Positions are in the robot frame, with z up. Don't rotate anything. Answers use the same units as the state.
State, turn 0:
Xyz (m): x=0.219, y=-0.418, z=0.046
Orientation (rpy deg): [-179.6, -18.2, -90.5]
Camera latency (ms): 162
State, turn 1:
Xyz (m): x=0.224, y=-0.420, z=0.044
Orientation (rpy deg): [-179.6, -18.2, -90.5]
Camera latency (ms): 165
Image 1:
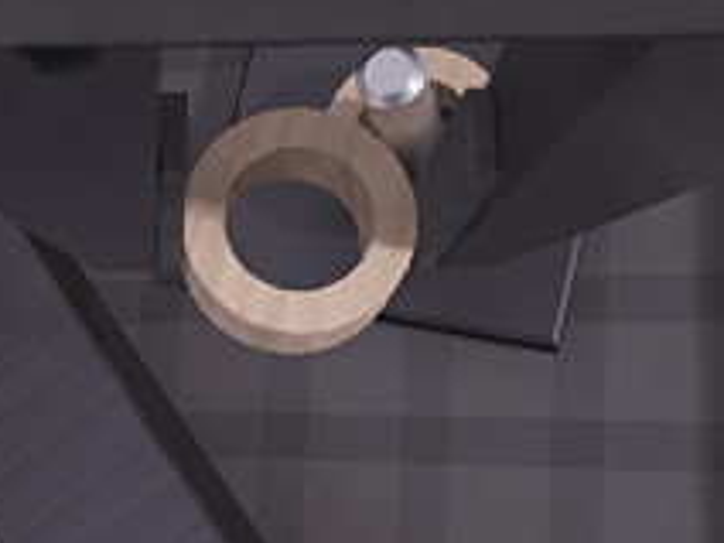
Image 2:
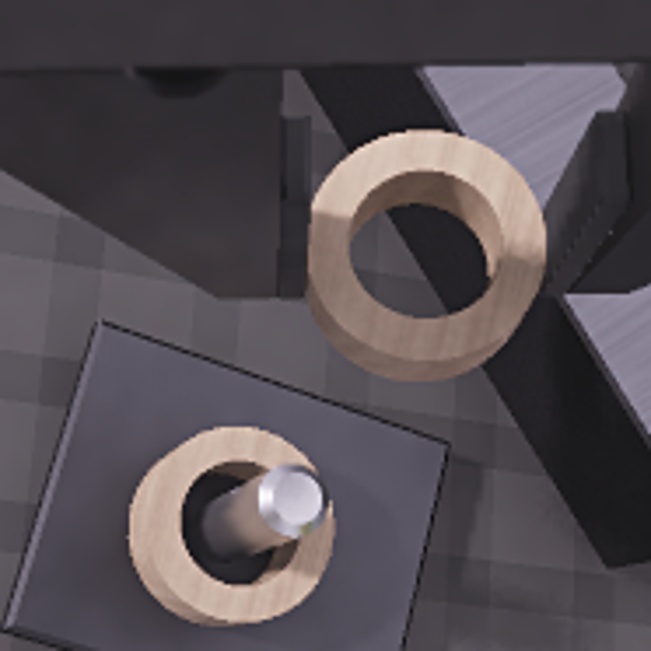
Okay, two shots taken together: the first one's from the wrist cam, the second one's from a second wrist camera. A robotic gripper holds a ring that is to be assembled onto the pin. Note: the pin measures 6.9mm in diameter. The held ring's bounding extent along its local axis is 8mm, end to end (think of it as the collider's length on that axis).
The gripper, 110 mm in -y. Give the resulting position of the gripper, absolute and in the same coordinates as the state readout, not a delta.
x=0.224, y=-0.530, z=0.044
